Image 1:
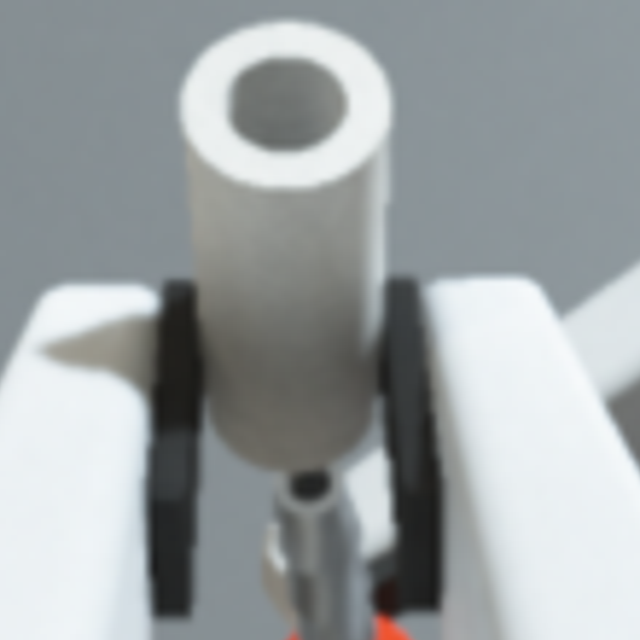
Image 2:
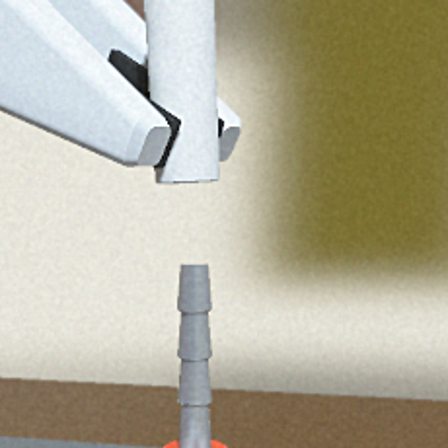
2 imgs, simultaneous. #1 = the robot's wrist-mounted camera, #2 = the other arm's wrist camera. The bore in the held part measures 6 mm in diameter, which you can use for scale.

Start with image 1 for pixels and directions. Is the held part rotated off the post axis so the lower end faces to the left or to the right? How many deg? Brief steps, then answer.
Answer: Lower end at (291, 400)
20 mm back along its center line: (287, 191)
If it were straight, that would be at (252, 194)
The difference has a component of 34.9 px to the right
At about 20.28 px/mm, that's 34.9 / 20.28 = 1.7 mm
Its top leans asin(1.7 / 20) = 5° that way, so its lower end points to the left
=> Left, 5 degrees
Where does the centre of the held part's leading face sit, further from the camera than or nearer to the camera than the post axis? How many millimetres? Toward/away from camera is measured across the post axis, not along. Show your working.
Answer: Image 1: lower end at (291, 400), post at (309, 482)
Image 2: lower end at (187, 182), post at (194, 263)
Let g be the gap along the axis, d the offset away from image 1's camera, and s the offset to the right in image 1
s ≈ -0.1 mm
In image 1 it looks 4.7 mm out along the axis: 0.48 g + 0.87 d = 4.7
In image 2 it looks 11.8 mm out along the axis: 1.0 g - 0.02 d - 0.04 s = 11.8
Solving: g = 11.8 mm, d = -1.1 mm
=> Nearer, 1.1 mm
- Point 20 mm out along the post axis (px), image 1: (275, 304)
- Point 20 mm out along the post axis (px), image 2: (194, 122)
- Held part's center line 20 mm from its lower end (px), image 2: (180, 30)
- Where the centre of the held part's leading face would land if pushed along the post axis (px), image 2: (188, 263)
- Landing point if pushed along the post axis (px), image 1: (310, 499)
